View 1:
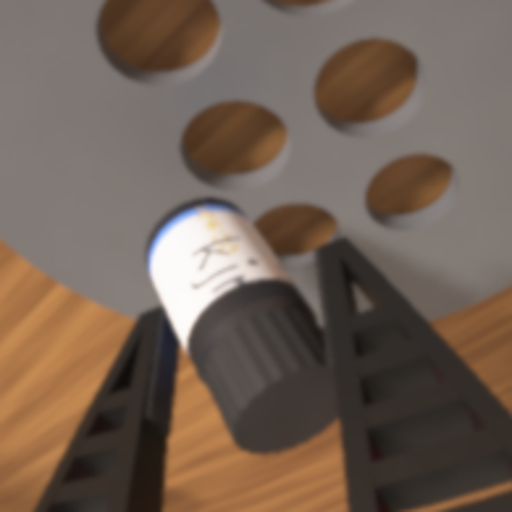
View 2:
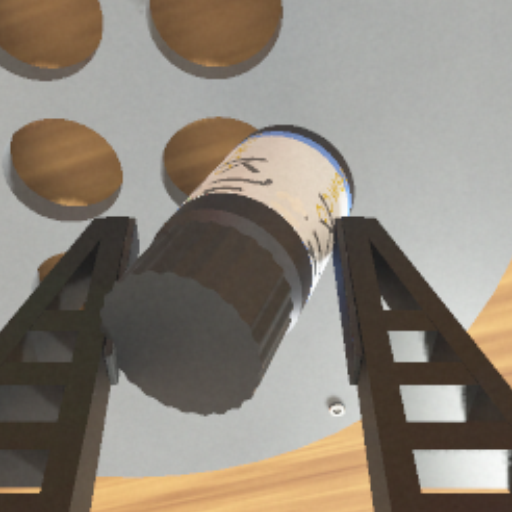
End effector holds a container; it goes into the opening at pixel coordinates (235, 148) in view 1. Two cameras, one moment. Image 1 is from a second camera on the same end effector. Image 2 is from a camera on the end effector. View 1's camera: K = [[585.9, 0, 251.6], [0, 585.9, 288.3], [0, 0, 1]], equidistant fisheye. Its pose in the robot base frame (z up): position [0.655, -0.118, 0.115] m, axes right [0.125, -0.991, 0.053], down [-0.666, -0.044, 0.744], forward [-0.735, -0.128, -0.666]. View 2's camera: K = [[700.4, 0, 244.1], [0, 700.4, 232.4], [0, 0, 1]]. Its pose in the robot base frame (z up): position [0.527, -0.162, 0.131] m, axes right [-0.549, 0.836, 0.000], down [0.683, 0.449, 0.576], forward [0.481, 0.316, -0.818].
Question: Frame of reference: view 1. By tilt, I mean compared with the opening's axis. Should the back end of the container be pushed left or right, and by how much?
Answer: Left, 20°

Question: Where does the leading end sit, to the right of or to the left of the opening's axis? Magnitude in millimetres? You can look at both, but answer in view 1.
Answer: left, 8.4 mm

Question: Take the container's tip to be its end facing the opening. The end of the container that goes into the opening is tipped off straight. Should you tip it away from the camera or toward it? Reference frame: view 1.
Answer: toward

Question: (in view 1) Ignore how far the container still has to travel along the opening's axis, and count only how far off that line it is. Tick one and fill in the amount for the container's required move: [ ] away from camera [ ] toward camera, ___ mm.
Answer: Toward camera, 12.0 mm

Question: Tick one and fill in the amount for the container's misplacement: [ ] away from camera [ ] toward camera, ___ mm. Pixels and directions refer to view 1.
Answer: Away from camera, 12.0 mm
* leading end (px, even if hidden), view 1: [195, 239]
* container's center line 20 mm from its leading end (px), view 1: [231, 302]
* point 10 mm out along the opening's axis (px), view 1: [237, 176]
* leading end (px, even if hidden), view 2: [293, 181]
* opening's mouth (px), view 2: [219, 171]
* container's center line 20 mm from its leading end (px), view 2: [253, 238]
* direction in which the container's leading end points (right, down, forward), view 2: [0.35, -0.48, 0.81]
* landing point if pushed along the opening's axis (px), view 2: [288, 140]
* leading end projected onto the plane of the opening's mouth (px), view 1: [196, 193]
